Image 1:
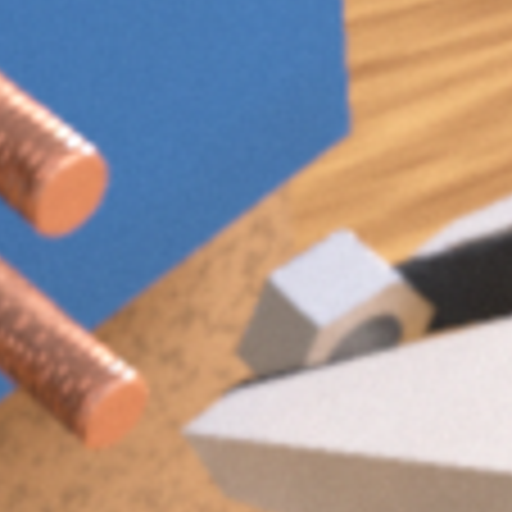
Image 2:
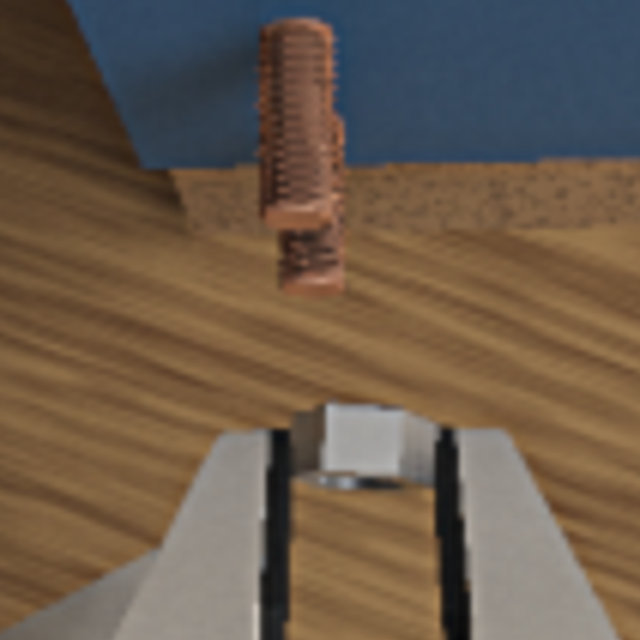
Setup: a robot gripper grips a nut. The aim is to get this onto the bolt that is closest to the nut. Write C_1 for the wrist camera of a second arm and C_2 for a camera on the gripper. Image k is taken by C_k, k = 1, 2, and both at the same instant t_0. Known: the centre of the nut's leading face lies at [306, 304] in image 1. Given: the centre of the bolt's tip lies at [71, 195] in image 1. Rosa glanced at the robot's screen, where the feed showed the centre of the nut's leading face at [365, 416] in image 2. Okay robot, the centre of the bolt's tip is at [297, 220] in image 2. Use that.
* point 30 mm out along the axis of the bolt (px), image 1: [426, 488]
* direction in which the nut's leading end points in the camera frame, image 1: [-0.65, -0.64, 0.41]
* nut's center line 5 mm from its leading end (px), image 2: [360, 481]
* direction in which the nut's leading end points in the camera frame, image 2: [0.07, -0.98, 0.18]
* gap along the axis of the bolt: 15.0 mm
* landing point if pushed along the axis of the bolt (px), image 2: [363, 224]
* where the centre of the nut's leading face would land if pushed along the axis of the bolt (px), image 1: [137, 168]
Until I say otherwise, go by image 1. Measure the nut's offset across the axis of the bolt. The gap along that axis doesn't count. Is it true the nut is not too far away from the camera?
No
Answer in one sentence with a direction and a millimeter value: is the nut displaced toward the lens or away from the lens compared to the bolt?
It is displaced 3.7 mm away from the lens.
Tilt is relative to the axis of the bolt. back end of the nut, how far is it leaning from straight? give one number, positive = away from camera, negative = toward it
-3°
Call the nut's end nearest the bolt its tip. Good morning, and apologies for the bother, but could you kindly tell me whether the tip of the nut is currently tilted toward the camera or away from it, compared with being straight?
Away
